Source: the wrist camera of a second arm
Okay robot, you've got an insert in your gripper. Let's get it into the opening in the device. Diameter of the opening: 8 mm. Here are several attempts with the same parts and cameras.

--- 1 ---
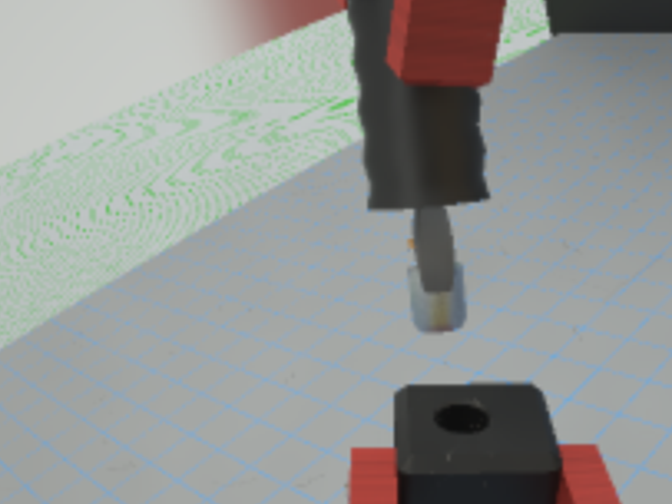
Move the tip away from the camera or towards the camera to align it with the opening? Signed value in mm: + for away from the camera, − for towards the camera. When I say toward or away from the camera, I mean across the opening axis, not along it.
0.0
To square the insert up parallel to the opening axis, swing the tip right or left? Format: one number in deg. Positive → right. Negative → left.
-7
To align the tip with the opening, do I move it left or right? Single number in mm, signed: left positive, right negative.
-3.8
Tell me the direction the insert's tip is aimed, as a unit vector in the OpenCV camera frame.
[0.10, 0.98, 0.18]

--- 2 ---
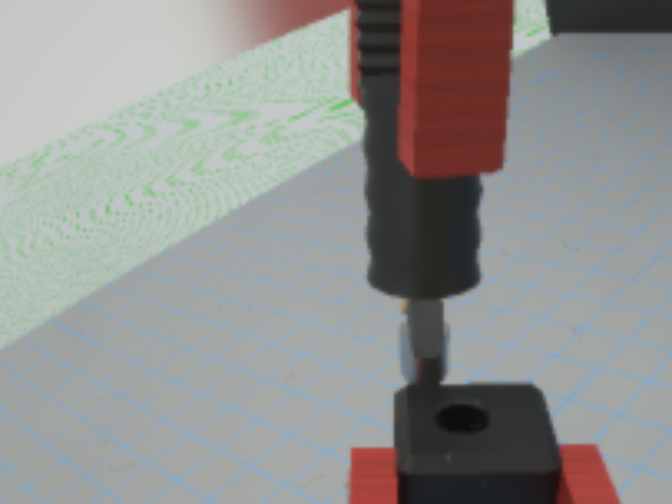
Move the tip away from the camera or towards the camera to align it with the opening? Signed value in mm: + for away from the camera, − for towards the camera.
-9.1
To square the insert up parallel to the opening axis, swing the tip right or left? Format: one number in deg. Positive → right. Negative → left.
-2
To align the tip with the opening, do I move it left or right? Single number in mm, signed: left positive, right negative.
-6.1
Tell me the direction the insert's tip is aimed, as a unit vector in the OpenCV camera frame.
[0.03, 0.90, 0.44]

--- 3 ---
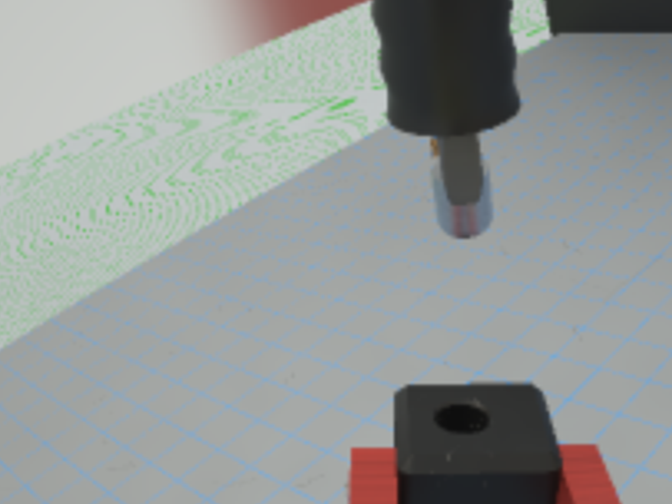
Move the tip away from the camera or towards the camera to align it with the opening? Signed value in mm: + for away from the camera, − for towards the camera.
-3.0
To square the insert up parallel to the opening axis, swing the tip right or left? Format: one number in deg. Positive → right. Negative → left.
-7
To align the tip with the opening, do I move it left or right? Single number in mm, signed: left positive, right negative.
-0.9
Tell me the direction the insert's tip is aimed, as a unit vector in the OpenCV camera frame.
[0.14, 0.80, 0.58]

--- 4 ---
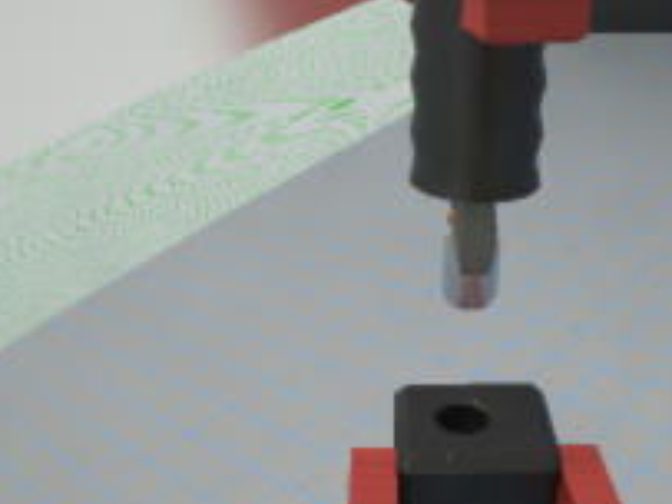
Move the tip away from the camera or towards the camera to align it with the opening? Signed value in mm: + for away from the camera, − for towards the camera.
0.0
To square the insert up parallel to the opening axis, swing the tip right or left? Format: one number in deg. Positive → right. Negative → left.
0
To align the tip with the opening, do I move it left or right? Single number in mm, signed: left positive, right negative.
0.0
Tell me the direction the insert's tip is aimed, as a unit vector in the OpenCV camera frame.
[0.01, 0.88, 0.48]

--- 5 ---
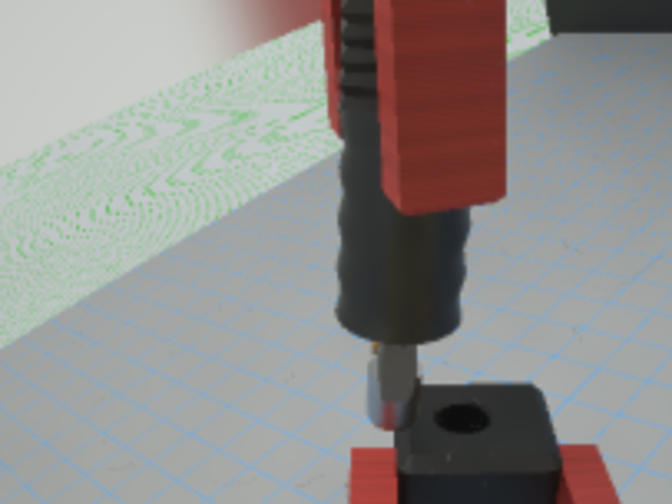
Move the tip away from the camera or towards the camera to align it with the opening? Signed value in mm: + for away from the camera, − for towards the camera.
3.9
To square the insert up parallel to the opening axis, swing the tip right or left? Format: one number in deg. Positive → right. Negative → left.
3
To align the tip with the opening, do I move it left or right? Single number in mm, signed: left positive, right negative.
-10.3
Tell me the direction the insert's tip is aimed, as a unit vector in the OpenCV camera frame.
[-0.04, 0.87, 0.49]

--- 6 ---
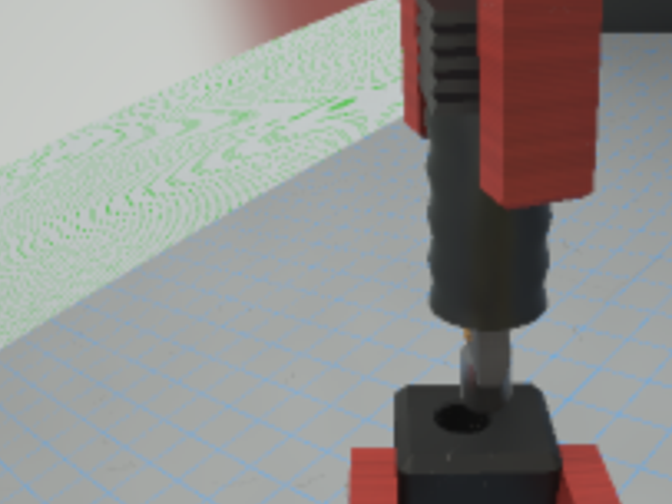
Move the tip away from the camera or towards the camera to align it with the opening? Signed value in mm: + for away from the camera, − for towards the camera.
-4.0
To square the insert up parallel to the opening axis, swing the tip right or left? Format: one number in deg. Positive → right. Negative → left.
-2
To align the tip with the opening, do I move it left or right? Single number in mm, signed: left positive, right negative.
3.2
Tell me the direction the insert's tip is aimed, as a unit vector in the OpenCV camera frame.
[0.05, 0.87, 0.49]
